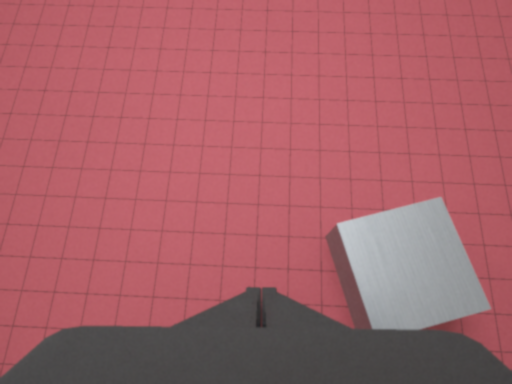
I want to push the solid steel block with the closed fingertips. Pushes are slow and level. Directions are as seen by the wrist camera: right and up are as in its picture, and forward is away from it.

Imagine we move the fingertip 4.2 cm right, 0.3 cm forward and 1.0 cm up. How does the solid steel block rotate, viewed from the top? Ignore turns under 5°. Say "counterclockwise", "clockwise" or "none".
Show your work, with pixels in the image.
The push goes from (261, 305) to (364, 277).
In the image, it goes mostly right.
The center of mass is at (397, 268).
The push's line passes through the center of mass.
Pushing right, through the center of mass, slides it with almost no turn.
Answer: none

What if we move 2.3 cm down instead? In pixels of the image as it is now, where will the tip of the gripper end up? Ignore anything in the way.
(261, 363)
